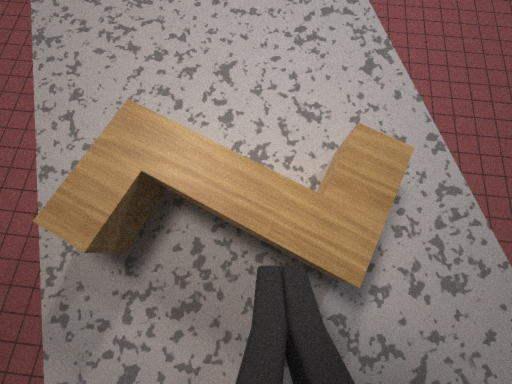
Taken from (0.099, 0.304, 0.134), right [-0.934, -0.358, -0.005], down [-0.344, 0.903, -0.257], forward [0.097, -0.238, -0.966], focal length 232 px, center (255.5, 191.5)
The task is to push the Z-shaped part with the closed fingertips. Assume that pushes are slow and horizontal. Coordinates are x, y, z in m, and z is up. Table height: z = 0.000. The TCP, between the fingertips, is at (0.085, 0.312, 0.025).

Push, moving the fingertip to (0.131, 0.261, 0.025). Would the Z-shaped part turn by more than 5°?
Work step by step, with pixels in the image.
The push goes from (280, 283) to (229, 149).
In the image, it goes mostly up.
The center of mass is at (234, 191). Projected to the push's height, it's at (232, 186).
The push's line passes right of the center of mass.
Pushing up, right of the center of mass, turns it counterclockwise.
Answer: Yes

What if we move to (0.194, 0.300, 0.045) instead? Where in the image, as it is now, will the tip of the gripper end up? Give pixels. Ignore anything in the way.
(45, 160)
